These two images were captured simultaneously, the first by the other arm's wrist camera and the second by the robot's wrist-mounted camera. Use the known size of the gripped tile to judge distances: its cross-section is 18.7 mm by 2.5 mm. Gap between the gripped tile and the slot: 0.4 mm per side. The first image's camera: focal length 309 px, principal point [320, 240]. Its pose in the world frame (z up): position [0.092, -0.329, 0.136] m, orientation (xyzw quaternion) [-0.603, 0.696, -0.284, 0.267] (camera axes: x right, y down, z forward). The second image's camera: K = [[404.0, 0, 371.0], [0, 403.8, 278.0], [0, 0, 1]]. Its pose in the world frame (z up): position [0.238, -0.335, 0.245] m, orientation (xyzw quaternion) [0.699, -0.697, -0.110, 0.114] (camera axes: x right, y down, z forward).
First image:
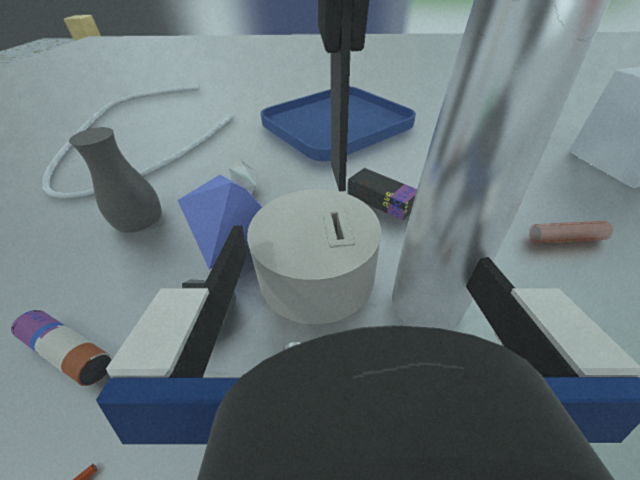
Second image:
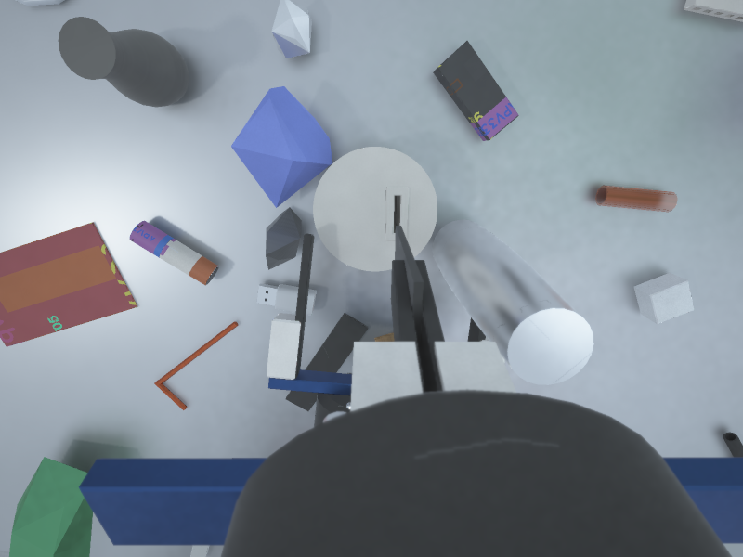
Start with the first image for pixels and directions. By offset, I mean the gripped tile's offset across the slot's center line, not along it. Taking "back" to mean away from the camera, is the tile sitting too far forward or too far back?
too far forward

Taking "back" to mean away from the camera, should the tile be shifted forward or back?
back
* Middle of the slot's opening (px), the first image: [337, 224]
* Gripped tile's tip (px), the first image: [337, 178]
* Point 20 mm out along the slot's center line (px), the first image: [337, 190]
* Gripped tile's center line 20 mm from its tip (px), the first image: [338, 128]
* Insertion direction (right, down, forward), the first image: [0.03, 0.72, 0.70]
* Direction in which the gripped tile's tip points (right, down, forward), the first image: [0.03, 0.72, 0.70]
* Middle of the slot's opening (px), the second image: [397, 214]
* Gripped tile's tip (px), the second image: [397, 246]
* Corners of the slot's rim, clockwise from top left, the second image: [394, 195], [400, 195], [399, 233], [393, 233]
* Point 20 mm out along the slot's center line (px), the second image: [399, 221]
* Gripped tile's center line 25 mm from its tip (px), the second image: [402, 261]
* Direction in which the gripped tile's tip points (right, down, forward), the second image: [-0.01, -0.31, 0.95]
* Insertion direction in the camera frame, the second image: [-0.01, -0.31, 0.95]
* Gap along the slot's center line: 32 mm
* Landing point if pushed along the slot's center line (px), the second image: [393, 231]
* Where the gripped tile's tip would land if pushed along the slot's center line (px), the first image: [337, 237]
